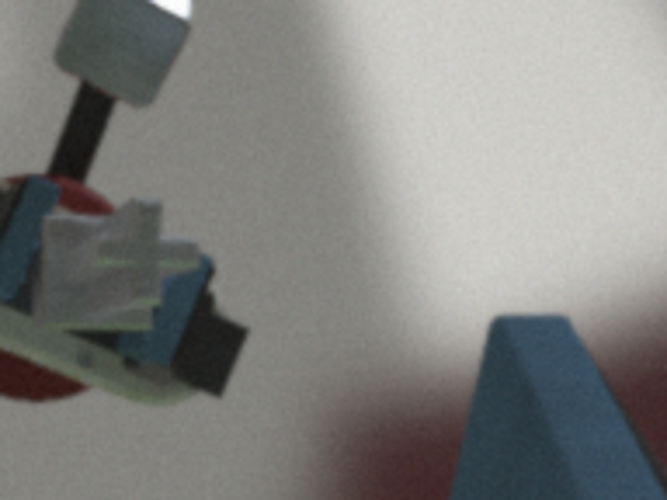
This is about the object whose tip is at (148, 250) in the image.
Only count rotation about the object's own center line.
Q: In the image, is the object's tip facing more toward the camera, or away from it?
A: Toward
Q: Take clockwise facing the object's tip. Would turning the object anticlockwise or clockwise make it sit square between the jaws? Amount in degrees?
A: Clockwise, 22 degrees
